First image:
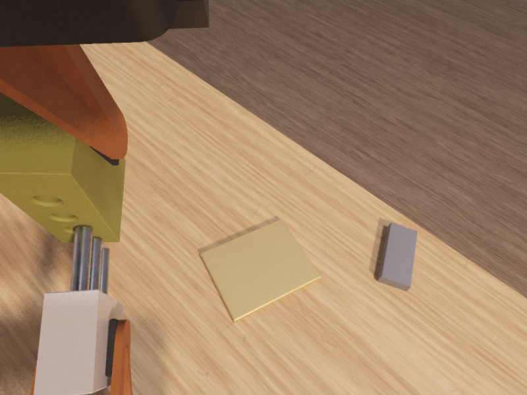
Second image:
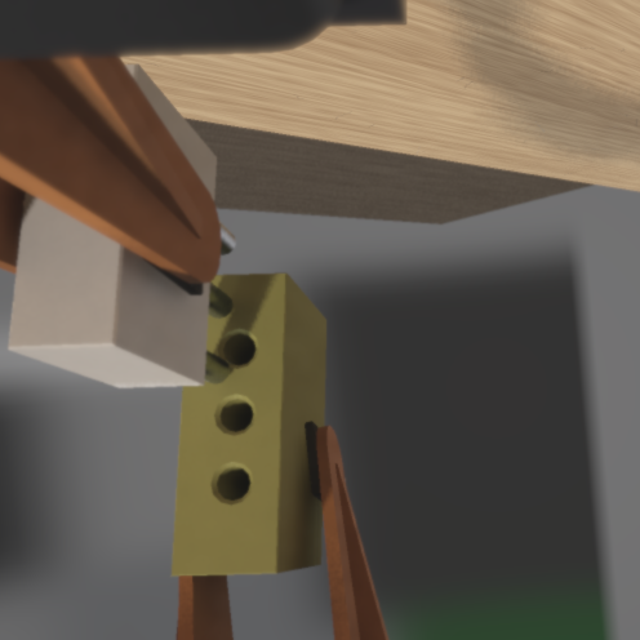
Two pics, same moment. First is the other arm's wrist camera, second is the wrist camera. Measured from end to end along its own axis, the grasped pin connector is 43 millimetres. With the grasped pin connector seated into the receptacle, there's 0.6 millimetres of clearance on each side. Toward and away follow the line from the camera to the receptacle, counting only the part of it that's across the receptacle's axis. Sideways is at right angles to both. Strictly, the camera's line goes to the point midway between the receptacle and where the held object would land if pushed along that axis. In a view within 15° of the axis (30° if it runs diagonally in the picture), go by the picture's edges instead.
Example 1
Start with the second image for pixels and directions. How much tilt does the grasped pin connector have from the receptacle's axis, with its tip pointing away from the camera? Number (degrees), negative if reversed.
-2
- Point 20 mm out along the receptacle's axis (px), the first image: (53, 292)
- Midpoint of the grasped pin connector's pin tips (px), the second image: (220, 305)
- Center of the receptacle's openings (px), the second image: (235, 414)
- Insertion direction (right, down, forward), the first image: [-0.06, -0.93, 0.35]
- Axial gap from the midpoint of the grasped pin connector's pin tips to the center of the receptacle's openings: 0.9 mm
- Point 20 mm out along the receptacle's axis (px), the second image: (187, 394)
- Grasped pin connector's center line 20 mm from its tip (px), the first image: (90, 304)
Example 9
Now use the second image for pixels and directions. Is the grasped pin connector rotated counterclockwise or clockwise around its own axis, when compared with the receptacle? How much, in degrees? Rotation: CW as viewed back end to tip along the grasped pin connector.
0°
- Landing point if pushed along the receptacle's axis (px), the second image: (221, 307)
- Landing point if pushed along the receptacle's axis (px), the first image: (94, 237)
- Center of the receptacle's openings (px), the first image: (63, 217)
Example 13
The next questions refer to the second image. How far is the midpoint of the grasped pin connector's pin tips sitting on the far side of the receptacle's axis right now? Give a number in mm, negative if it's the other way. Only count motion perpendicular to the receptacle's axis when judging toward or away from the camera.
13.4
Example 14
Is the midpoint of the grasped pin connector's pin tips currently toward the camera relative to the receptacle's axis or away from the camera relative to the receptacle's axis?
Away
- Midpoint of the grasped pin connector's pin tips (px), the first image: (94, 240)
